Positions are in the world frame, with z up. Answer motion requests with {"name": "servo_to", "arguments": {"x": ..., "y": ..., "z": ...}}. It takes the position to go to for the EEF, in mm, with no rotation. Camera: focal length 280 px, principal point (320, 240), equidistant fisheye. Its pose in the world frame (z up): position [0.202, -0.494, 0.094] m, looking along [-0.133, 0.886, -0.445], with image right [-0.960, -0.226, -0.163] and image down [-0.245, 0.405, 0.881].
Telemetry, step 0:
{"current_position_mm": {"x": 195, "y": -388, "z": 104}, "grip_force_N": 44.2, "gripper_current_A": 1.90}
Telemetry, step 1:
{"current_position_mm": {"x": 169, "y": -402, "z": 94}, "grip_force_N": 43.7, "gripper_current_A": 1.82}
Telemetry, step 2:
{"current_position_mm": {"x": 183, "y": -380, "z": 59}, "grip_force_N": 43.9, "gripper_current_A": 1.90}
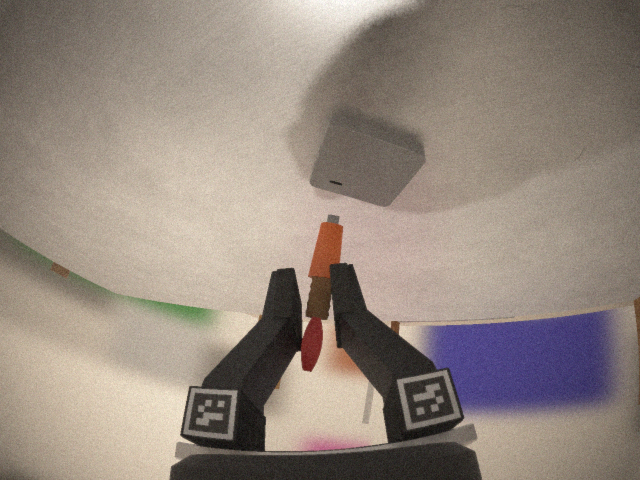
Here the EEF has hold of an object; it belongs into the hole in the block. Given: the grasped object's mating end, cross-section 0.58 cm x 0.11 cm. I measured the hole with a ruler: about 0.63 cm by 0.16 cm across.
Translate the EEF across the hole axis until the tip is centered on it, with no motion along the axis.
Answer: {"name": "servo_to", "arguments": {"x": 185, "y": -385, "z": 59}}
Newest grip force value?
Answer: 43.9 N
